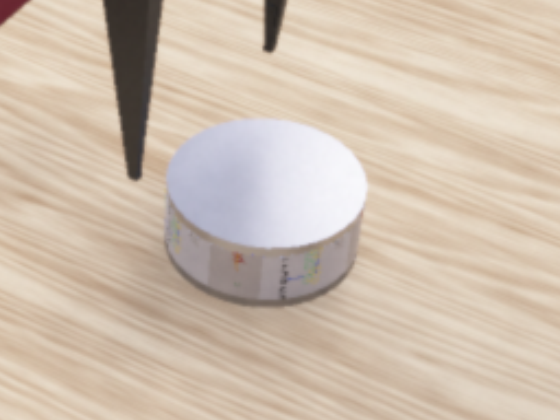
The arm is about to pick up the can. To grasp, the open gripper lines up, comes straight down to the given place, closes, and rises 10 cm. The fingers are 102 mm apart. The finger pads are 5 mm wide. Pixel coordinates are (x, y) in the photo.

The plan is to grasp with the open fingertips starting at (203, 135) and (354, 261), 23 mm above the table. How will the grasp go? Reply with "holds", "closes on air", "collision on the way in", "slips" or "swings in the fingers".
holds
